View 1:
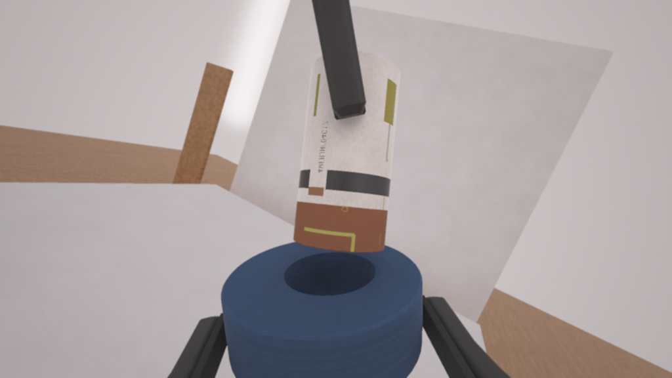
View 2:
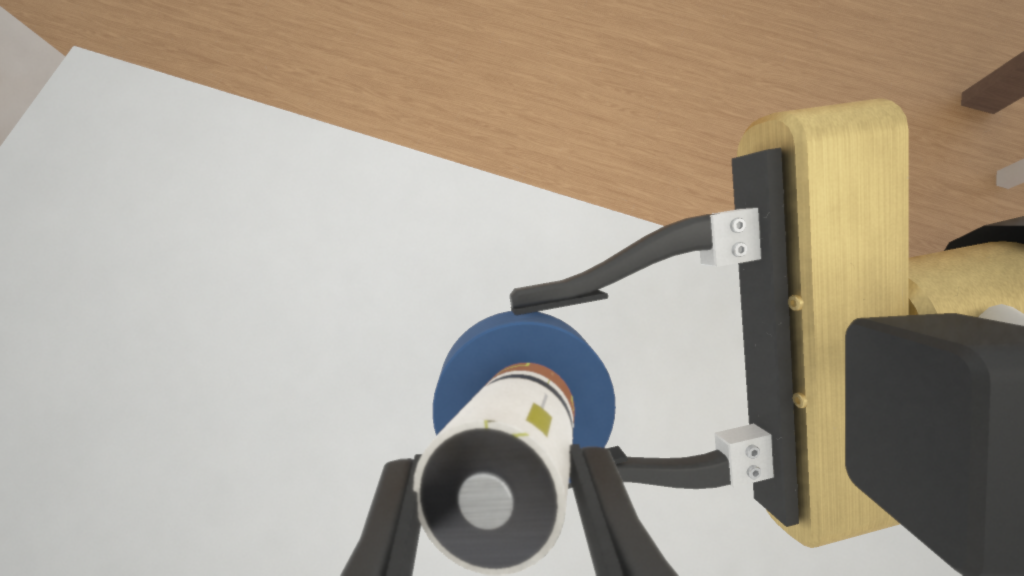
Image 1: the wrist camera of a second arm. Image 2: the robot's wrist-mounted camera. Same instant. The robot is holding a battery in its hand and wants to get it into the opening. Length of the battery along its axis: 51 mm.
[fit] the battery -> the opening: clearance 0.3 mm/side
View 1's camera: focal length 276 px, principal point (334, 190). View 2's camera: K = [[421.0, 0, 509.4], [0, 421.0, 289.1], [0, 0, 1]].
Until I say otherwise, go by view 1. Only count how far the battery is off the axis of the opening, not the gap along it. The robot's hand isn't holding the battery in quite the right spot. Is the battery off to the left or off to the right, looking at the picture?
It's off to the right.
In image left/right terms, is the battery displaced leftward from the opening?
No
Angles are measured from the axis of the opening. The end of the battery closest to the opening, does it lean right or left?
It leans left.
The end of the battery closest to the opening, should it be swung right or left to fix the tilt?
It should be swung right.
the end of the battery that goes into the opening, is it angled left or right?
left
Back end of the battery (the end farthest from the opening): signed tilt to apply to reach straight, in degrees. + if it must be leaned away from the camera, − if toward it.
-13°
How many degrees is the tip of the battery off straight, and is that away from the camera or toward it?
13°, toward the camera
